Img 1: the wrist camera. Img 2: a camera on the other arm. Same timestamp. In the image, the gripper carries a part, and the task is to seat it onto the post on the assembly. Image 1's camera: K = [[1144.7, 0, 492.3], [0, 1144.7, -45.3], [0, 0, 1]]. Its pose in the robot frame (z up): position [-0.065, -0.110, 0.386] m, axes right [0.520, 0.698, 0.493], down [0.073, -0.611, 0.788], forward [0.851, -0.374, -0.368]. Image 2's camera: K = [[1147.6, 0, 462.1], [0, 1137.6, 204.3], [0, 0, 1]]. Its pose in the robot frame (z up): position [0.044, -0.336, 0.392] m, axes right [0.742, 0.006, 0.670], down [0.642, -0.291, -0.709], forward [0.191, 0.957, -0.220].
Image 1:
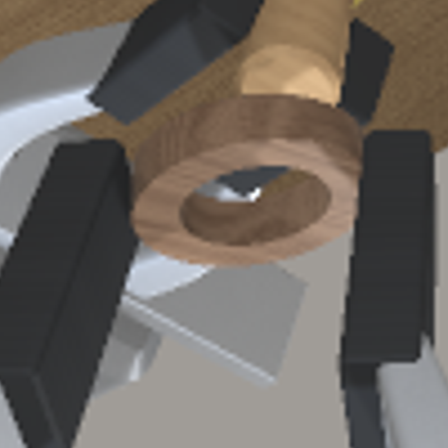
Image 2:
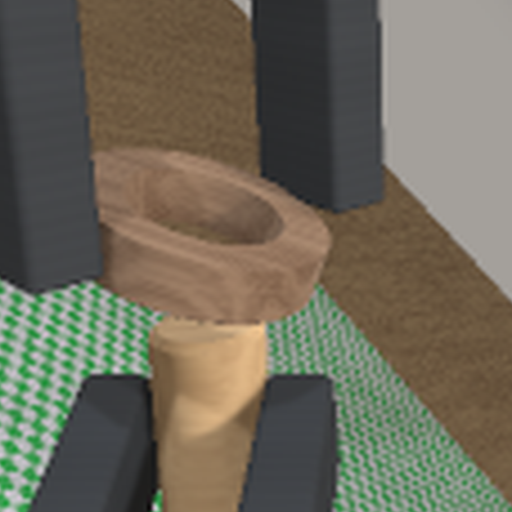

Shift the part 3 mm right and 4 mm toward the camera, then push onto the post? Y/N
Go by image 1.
No. Swing the part's rear end 16 degrees left and 13 degrees toward the camera, pivoting on its leading end. Then make that move, and guide it straight on.
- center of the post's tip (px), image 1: (286, 92)
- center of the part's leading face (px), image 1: (251, 160)
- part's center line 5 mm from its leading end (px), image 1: (255, 193)
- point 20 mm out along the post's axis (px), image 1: (265, 193)
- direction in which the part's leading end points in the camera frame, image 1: [-0.22, -0.73, 0.64]
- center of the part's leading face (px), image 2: (188, 257)
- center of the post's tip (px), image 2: (206, 323)
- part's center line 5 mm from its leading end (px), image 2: (199, 221)
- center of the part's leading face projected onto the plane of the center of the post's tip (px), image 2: (194, 338)
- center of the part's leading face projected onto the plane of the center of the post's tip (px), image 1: (263, 109)
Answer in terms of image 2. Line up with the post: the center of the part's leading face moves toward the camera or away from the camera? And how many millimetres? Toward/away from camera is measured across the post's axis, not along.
away, 4 mm
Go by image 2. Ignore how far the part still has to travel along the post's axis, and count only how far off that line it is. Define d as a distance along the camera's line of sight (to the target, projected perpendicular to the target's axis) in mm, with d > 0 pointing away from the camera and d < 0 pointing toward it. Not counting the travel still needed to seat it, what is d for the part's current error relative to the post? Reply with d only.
-4
